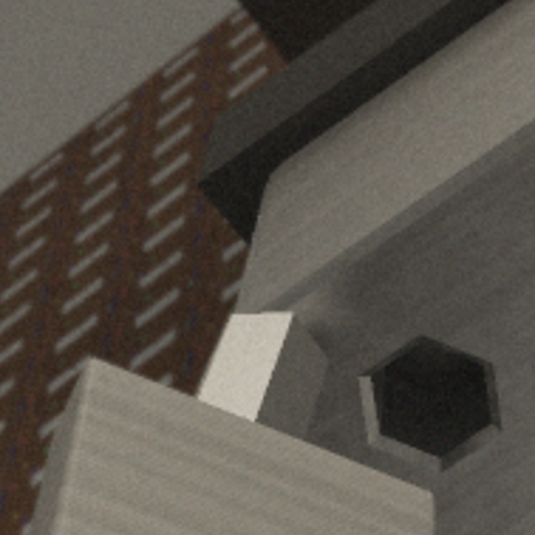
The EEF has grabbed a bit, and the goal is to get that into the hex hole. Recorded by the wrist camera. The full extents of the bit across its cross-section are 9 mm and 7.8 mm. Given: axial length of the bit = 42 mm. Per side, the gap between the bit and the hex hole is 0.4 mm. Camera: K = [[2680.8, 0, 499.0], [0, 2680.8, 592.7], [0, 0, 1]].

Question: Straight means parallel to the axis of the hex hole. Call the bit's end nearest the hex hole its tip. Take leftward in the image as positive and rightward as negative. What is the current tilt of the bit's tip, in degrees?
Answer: -4°

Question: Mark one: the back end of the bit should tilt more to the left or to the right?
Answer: right

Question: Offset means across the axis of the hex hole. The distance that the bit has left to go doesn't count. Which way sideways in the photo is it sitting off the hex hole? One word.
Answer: left

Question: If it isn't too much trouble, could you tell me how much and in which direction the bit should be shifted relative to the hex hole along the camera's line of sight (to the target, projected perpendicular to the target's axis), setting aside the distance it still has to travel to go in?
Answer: 2.7 mm away from the camera

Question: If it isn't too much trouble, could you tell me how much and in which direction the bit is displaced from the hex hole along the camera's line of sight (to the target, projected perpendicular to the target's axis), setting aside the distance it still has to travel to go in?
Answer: 2.7 mm toward the camera

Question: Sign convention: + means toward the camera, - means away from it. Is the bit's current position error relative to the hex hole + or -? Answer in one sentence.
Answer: The error is +.
